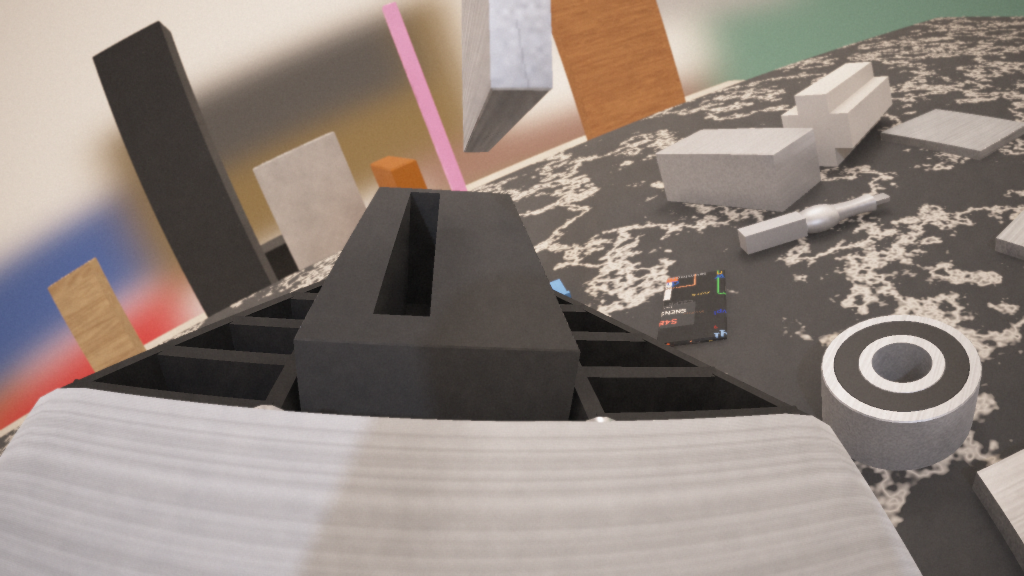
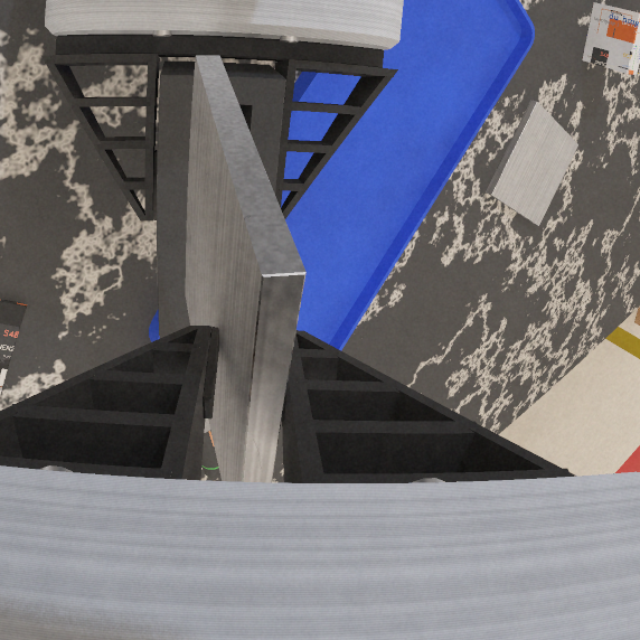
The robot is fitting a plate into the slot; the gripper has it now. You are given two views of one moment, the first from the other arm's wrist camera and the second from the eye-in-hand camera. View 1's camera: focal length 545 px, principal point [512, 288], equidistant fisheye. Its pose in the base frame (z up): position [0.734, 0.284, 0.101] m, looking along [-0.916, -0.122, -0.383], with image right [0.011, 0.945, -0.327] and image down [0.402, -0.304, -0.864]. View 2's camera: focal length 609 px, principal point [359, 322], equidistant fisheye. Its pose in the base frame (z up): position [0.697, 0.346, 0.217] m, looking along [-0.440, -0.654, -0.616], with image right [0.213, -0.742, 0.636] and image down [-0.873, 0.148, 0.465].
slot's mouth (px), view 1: [417, 233]
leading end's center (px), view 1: [489, 134]
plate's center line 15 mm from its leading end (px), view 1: [487, 35]
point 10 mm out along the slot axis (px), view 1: [419, 180]
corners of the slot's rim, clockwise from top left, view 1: [410, 191], [440, 193], [430, 316], [372, 313]
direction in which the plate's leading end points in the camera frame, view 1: [0.02, 0.98, 0.17]
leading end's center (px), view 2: [198, 188]
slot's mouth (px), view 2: [231, 225]
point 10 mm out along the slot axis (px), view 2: [234, 238]
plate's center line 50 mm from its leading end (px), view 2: [231, 333]
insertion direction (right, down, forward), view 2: [-0.27, -0.51, 0.82]
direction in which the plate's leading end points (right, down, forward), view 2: [-0.32, -0.68, 0.66]
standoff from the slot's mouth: 21.2 mm
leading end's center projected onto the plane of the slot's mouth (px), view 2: [196, 164]
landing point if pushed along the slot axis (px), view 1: [478, 270]
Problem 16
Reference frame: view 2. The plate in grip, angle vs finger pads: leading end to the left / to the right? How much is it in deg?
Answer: left, 13°
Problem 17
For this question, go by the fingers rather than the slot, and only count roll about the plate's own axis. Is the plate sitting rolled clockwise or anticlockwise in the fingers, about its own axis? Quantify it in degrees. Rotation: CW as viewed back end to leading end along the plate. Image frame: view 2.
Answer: clockwise, 2°
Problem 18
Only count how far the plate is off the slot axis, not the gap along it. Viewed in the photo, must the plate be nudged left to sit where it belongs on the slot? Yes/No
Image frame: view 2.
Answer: No
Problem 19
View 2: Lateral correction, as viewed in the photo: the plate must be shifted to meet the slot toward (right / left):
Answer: Right
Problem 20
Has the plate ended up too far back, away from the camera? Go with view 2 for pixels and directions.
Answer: No
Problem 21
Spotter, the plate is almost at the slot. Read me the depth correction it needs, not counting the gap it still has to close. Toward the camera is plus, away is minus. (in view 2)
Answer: -19.5 mm
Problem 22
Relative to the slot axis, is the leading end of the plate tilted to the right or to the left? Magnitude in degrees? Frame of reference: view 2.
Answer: left, 3°
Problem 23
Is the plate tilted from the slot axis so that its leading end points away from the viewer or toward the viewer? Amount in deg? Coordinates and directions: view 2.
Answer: toward, 14°
